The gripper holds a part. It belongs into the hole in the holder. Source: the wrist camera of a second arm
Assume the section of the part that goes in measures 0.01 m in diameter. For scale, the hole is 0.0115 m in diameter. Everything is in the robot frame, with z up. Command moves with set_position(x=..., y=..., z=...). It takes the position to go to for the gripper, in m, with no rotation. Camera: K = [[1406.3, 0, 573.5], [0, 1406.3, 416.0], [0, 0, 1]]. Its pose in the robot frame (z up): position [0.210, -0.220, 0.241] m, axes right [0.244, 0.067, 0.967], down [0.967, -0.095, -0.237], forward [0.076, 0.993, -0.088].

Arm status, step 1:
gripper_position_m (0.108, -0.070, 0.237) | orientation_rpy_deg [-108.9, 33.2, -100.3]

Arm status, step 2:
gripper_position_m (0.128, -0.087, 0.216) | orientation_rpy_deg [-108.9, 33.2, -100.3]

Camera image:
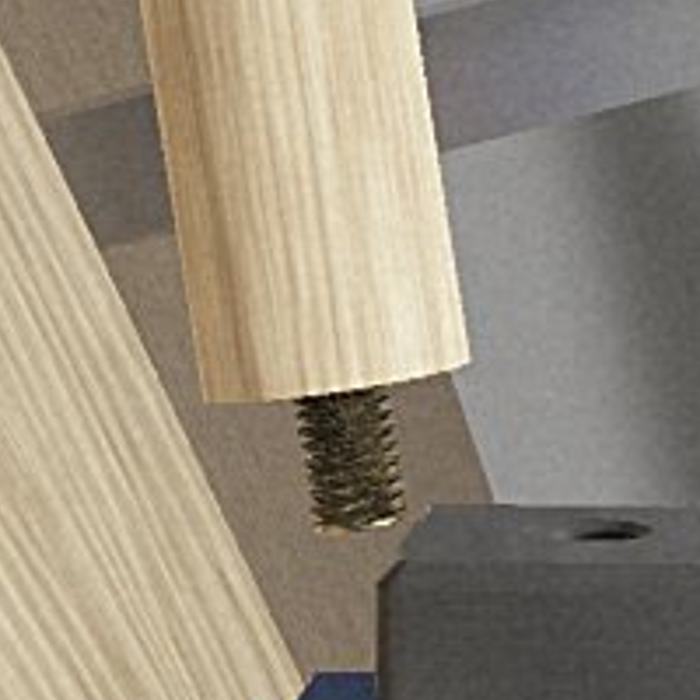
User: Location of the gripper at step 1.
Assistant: (0.108, -0.070, 0.237)

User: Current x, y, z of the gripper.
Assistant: (0.128, -0.087, 0.216)

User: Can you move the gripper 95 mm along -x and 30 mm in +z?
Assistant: set_position(x=0.033, y=-0.087, z=0.246)
